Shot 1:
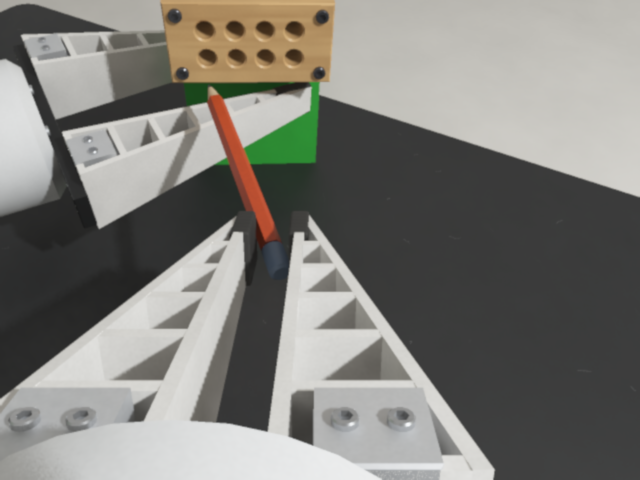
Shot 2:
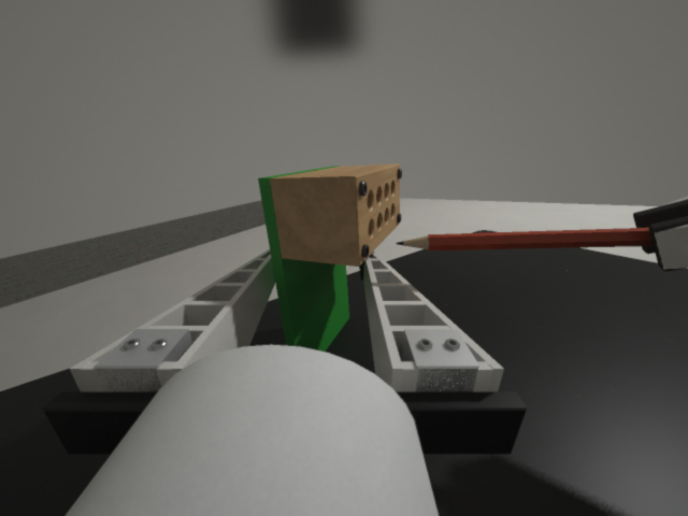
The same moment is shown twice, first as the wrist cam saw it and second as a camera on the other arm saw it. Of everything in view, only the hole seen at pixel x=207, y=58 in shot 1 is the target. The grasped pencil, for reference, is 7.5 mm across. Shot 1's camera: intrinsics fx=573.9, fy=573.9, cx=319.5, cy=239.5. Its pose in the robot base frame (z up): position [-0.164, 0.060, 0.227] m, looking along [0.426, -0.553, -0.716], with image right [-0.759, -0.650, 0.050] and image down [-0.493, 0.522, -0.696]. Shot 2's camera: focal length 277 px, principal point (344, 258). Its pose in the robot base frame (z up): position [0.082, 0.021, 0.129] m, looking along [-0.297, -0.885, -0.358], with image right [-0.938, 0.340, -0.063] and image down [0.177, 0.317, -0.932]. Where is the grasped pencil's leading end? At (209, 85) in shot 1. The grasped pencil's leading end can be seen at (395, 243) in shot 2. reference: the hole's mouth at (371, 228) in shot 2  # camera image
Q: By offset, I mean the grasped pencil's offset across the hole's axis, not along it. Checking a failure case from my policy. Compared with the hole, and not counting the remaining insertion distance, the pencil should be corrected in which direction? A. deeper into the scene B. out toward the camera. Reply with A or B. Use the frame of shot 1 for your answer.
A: B

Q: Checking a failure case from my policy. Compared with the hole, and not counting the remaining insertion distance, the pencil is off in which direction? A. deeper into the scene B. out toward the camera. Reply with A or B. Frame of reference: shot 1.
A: A

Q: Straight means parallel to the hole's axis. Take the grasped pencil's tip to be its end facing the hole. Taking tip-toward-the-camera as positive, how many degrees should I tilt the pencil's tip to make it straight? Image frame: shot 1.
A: 3.6 degrees

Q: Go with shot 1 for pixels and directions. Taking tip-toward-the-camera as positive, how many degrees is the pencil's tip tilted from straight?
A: -3.6 degrees

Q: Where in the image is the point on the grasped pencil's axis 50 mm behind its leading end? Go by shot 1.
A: (233, 147)

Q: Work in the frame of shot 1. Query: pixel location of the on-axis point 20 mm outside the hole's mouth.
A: (205, 81)

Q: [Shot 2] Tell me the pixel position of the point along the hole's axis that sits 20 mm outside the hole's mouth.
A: (414, 231)

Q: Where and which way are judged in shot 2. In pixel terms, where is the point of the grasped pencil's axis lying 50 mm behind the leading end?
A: (514, 240)

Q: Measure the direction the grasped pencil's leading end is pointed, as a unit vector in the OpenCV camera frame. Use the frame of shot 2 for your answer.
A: [-0.98, 0.02, 0.21]

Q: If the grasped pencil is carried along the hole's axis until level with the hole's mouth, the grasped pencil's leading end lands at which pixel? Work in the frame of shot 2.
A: (372, 241)

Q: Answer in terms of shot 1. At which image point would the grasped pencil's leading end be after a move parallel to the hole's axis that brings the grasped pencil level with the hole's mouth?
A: (209, 72)

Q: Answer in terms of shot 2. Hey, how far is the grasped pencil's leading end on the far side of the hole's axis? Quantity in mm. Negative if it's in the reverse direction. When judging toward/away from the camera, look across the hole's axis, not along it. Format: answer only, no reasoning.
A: 2.7

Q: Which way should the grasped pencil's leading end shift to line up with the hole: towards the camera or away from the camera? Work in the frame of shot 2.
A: Towards
